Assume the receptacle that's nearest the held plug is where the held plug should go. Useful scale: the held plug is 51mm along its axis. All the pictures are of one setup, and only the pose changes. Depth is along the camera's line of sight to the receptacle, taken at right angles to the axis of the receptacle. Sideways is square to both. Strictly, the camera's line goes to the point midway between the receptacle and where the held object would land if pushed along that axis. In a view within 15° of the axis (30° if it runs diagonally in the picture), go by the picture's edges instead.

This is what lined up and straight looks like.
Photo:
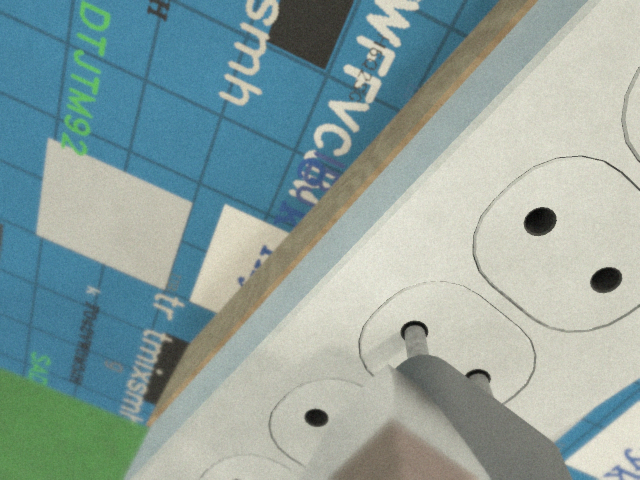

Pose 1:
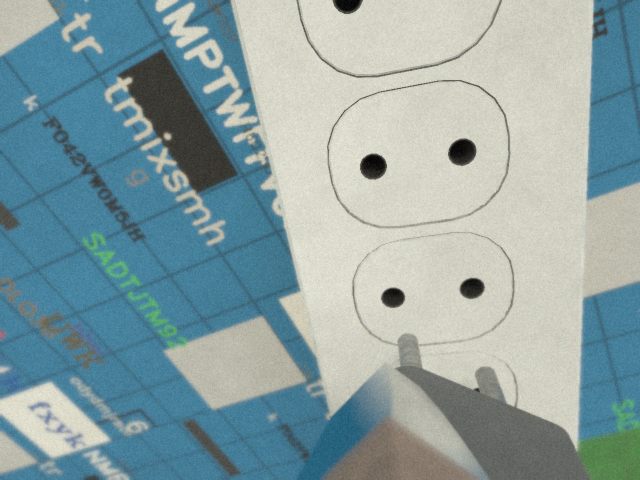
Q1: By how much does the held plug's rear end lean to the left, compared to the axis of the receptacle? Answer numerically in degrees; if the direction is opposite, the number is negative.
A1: 0
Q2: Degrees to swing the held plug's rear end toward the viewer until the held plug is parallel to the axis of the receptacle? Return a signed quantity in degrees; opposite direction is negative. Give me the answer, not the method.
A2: 0
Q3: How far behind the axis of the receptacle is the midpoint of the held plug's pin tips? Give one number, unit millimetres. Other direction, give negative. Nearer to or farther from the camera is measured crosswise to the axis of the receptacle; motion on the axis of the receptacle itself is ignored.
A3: +6.4
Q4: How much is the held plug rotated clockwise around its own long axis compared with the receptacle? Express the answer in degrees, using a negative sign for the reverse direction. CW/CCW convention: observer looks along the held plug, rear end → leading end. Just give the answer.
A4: +35

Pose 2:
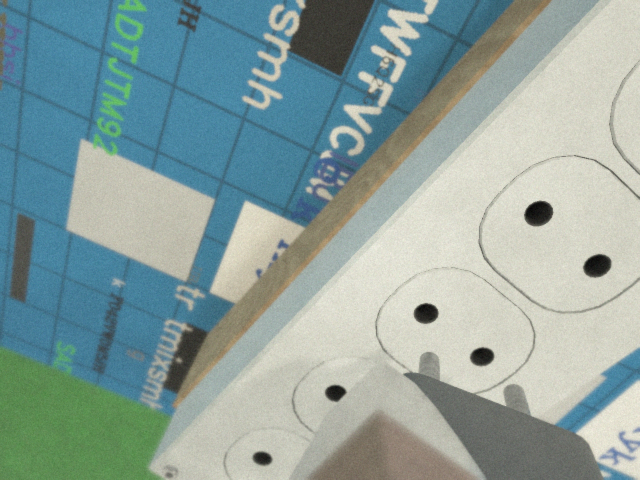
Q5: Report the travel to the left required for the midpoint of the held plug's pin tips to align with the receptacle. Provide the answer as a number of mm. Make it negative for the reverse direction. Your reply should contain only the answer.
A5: +1.0
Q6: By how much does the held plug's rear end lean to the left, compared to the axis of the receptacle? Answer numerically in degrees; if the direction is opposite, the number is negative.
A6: +6
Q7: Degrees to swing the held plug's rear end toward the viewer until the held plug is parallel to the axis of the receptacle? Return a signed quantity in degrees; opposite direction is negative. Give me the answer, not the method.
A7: -9
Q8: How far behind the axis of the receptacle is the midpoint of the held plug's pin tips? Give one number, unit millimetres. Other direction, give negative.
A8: +1.8
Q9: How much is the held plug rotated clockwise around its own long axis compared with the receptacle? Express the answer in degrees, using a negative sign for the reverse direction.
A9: -24
